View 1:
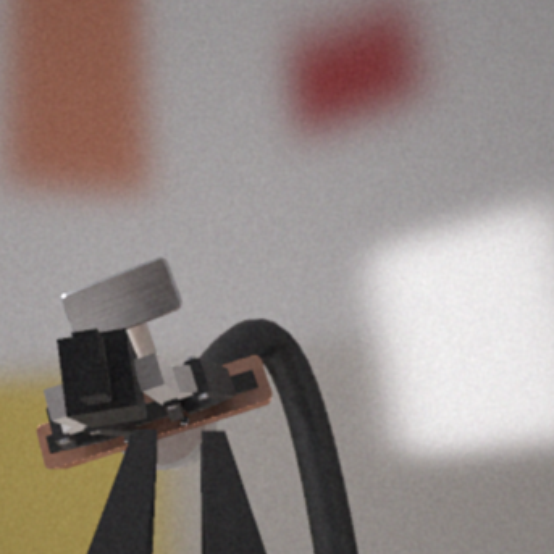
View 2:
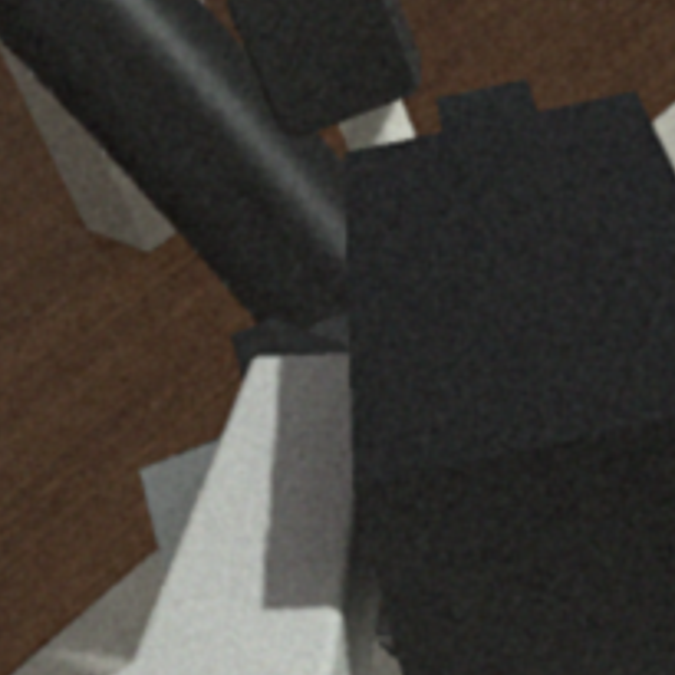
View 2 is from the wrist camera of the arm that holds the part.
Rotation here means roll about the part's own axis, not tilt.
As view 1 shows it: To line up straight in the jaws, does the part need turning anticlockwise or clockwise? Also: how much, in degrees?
anticlockwise, 8°
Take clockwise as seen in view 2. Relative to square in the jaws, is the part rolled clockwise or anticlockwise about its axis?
anticlockwise
